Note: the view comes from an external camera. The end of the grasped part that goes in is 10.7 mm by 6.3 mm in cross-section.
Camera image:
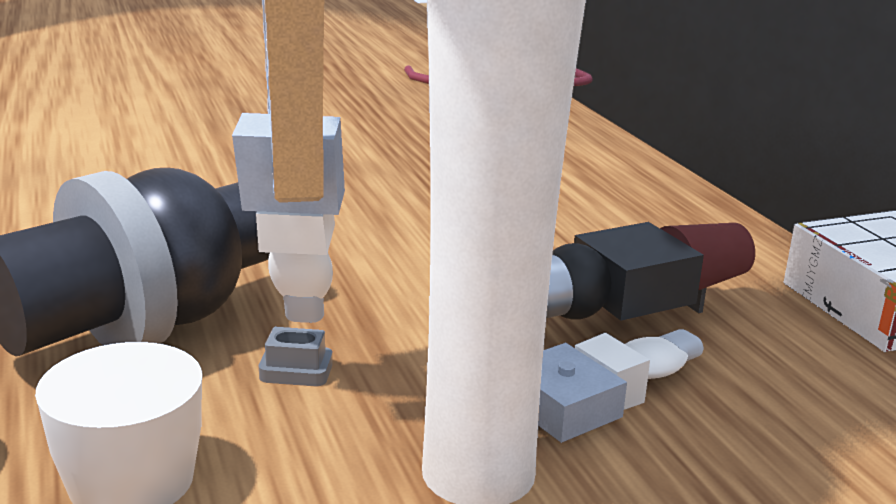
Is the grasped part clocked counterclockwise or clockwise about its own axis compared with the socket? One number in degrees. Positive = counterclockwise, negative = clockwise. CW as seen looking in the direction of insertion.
1
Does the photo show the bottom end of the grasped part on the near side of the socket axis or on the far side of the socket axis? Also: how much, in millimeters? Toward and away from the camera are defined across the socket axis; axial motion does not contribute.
near side, 1 mm
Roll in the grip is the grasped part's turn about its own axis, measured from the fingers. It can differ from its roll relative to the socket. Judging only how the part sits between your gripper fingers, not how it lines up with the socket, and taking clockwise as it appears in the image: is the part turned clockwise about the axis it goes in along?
Yes
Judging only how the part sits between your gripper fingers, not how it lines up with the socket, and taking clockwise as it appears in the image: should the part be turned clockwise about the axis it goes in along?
No
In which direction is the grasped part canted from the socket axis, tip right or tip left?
right
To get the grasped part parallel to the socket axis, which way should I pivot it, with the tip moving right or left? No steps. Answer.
left
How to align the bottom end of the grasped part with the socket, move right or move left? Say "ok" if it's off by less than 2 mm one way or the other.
left
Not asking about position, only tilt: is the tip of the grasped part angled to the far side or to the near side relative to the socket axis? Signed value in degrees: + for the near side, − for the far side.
-12
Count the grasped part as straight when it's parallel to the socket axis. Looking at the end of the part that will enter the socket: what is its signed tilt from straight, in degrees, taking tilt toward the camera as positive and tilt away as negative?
-12°
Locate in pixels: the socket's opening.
(295, 336)
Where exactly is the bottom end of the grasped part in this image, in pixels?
(305, 315)
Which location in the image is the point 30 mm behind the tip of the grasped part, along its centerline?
(296, 225)
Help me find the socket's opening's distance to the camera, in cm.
28.9 cm
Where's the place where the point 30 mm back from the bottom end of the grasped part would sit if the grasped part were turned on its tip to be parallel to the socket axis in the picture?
(302, 214)
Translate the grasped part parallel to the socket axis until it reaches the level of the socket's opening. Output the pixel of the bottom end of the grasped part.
(305, 337)
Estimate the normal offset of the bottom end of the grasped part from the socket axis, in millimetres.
3 mm
